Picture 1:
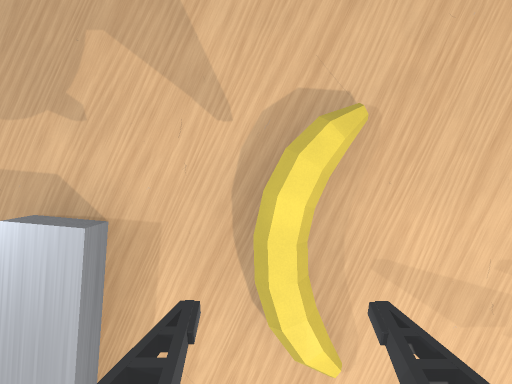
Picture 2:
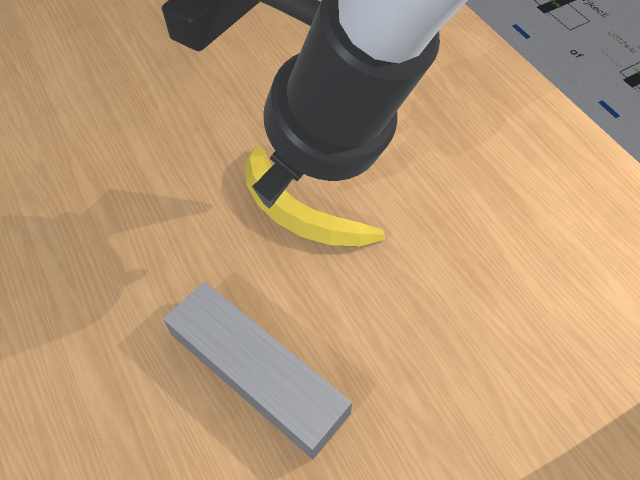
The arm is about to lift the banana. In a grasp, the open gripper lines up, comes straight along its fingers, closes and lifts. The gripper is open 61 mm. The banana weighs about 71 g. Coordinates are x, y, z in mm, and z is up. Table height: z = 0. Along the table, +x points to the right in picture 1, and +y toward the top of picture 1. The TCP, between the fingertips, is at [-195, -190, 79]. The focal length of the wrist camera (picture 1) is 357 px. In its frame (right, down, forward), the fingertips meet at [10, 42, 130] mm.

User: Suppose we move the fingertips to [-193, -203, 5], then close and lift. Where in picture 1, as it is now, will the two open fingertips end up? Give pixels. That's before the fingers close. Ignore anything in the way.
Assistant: [224, 281] and [330, 282]

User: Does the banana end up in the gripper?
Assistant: Yes
